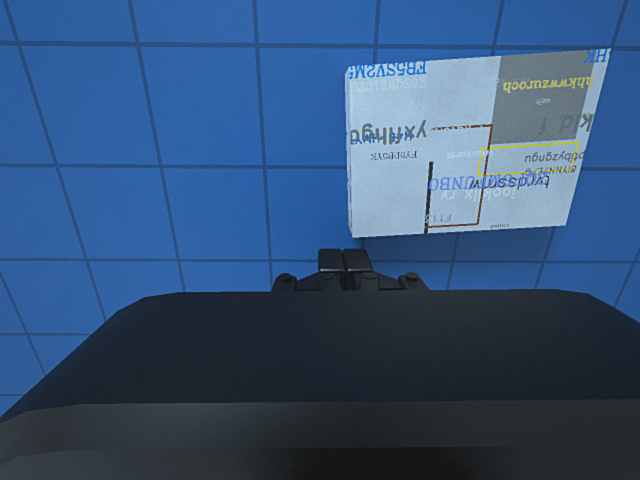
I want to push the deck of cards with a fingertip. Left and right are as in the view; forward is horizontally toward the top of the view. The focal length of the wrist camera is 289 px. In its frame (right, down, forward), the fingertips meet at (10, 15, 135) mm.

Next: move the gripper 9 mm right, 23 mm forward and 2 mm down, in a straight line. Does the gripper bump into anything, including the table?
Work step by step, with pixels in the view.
Path of the gripper's tip: (341, 272) to (363, 223)
Height above the table: 14 mm to 12 mm
After 7 mm, a finger hits the deck of cards at (353, 237).
Answer: Yes

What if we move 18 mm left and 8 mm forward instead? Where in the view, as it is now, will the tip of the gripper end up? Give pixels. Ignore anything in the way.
(302, 256)
